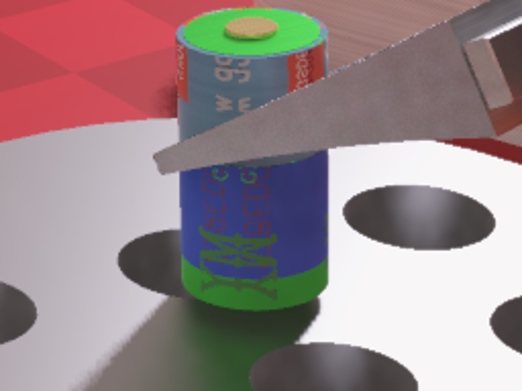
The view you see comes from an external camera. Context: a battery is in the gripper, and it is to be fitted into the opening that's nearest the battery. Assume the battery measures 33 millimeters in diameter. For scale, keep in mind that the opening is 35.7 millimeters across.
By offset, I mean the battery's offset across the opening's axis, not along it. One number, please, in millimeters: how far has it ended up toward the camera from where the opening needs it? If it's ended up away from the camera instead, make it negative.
+12.1 mm

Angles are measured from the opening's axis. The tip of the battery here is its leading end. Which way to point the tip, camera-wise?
Away from the camera.

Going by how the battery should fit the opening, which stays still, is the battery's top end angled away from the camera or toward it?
The top end is angled 2 degrees away from the camera.

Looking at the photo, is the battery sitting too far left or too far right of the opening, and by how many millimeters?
Too far right, 13.9 mm

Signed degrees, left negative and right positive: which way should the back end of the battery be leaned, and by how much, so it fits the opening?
+3°

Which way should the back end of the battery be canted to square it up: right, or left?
It should be canted right.

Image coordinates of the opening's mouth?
[194, 262]

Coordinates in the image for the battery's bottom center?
[255, 280]

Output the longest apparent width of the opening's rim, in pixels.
154 px

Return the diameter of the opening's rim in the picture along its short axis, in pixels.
69 px

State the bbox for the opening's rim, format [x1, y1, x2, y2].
[117, 228, 271, 299]

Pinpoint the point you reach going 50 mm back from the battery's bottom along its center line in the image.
[252, 77]

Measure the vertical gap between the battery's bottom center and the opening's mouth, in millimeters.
2.8 mm

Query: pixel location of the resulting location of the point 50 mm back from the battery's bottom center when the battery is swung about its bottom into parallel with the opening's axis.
[265, 81]

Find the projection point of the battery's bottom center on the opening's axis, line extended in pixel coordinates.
[194, 252]

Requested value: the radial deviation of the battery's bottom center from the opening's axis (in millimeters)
18.5 mm
